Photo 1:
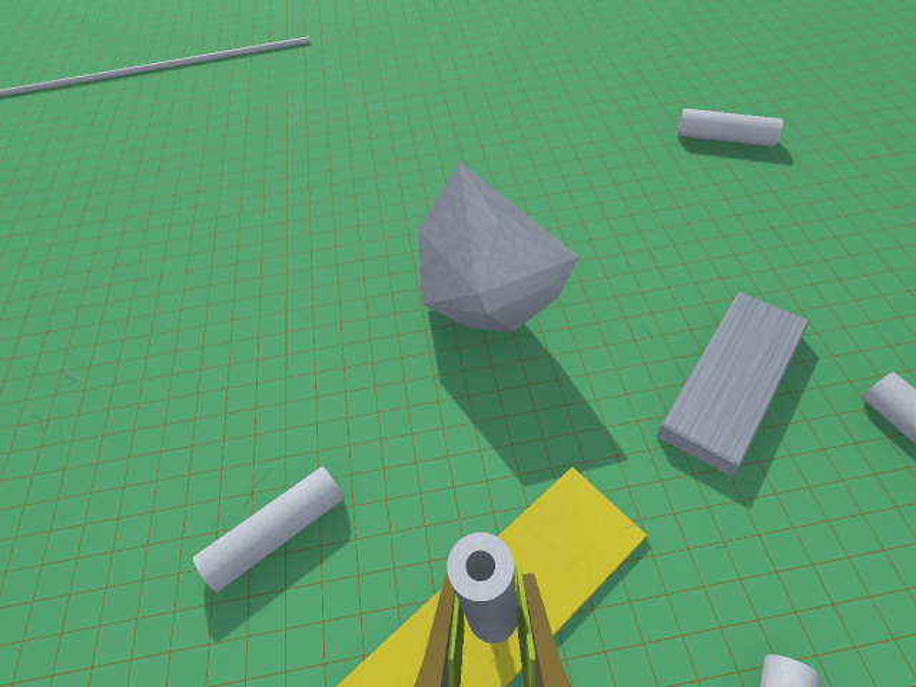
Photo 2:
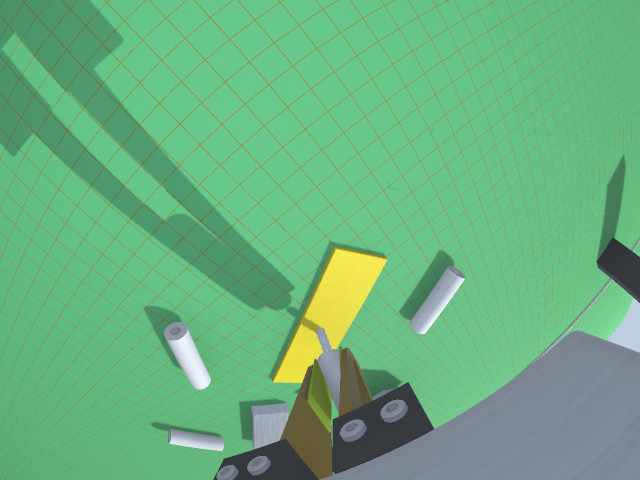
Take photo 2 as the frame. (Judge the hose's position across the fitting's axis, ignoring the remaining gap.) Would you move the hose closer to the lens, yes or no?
No
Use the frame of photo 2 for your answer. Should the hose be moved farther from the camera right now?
Yes
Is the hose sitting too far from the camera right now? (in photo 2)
No
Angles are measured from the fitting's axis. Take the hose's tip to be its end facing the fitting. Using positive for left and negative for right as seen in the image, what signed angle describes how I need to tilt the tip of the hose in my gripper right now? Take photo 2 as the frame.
-2°
